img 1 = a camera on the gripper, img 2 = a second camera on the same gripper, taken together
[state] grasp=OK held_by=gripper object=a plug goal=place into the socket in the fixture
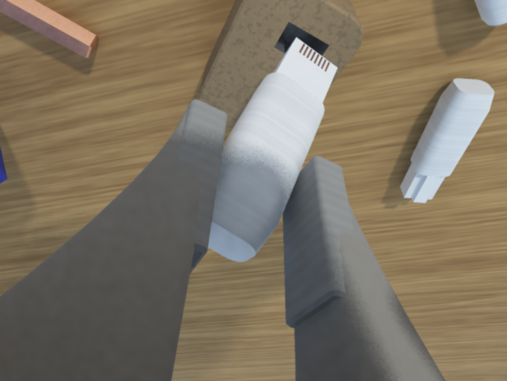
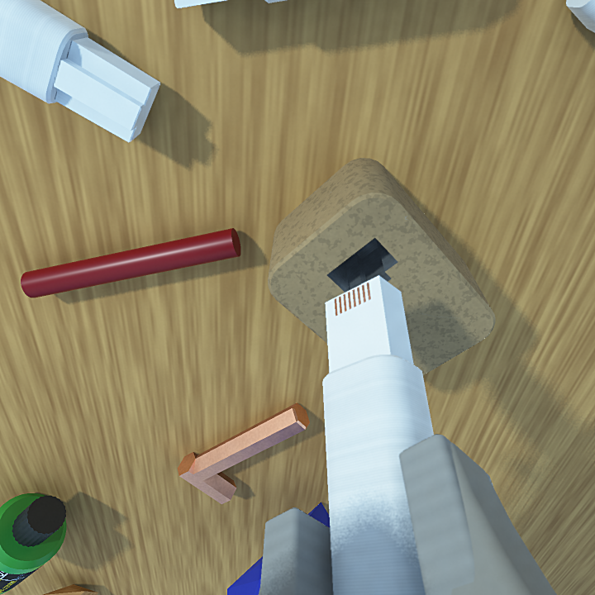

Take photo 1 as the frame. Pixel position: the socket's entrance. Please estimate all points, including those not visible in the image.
(301, 46)
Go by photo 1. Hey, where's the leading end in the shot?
(309, 61)
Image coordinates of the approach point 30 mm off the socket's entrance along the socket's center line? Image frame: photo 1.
(310, 110)
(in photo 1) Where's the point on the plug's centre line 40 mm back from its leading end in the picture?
(243, 192)
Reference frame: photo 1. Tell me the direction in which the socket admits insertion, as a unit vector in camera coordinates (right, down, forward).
[0.03, -0.71, 0.70]
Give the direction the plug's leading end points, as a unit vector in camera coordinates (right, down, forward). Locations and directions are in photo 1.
[0.37, -0.76, 0.53]
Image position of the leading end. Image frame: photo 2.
(362, 296)
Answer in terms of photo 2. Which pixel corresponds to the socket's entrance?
(362, 268)
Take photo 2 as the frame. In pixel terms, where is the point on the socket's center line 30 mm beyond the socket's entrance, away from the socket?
(381, 373)
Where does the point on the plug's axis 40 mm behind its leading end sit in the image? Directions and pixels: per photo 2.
(392, 557)
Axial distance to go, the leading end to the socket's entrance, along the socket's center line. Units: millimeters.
12.0 mm
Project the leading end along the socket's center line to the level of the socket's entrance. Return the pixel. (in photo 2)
(356, 262)
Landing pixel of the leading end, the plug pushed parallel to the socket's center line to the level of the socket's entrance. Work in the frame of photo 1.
(306, 40)
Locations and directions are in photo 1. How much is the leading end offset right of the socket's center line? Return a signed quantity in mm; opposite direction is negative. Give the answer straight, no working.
1.4
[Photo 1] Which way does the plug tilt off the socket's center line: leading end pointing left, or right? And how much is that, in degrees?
Right, 22 degrees
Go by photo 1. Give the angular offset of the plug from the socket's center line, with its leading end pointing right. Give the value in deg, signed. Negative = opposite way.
22
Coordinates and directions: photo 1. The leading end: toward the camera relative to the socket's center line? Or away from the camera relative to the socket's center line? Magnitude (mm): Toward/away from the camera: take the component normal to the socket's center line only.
Toward, 1.3 mm
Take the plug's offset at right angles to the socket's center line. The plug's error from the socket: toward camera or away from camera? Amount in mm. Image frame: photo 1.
Toward camera, 1.3 mm.
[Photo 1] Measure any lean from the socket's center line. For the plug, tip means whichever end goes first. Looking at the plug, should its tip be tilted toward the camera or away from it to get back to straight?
away
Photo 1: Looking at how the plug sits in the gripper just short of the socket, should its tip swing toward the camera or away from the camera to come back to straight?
Its tip should swing 4° away from the camera.
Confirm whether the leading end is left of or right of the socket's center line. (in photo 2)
Left
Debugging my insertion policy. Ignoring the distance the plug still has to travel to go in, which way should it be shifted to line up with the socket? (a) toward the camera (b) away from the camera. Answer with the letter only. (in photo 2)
b
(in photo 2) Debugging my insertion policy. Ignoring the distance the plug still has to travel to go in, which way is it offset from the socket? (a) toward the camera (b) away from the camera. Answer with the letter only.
a
